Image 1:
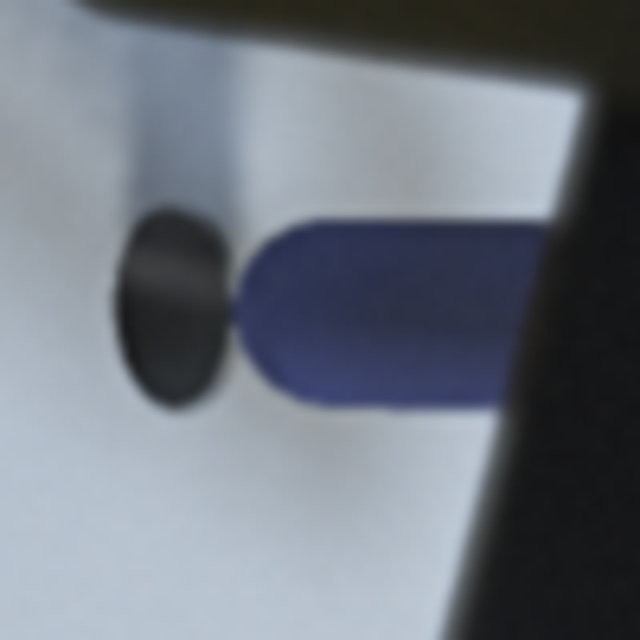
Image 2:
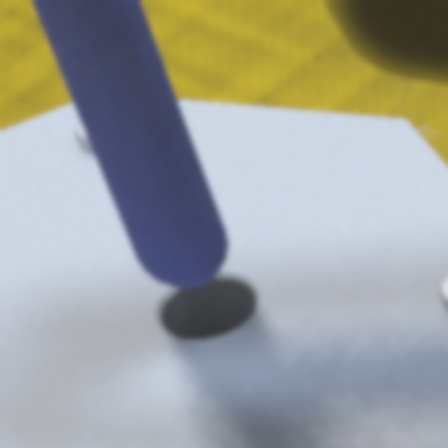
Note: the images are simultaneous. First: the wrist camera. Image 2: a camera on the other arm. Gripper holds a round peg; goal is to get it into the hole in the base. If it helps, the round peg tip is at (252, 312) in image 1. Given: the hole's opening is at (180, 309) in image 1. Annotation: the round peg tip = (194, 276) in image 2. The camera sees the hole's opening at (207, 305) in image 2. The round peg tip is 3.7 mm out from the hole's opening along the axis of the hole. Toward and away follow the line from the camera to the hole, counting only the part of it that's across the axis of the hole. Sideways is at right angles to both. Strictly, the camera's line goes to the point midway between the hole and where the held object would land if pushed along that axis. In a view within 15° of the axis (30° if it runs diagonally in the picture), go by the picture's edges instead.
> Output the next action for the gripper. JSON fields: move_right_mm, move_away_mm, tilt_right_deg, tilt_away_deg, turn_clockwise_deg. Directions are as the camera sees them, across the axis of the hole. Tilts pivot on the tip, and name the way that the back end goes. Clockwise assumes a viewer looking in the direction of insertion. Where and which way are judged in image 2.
{"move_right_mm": 0.2, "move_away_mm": -0.1, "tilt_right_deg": 0, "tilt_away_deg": 0, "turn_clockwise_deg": 0}
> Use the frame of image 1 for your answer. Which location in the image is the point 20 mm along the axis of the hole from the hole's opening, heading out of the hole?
(569, 316)
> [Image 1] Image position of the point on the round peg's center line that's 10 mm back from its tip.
(445, 315)
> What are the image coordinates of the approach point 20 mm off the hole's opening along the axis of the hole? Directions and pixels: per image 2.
(142, 137)
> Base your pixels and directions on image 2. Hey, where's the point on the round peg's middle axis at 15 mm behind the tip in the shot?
(144, 149)
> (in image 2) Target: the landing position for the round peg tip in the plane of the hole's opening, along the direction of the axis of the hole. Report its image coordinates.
(205, 306)
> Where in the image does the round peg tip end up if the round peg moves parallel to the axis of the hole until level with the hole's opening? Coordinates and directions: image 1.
(183, 311)
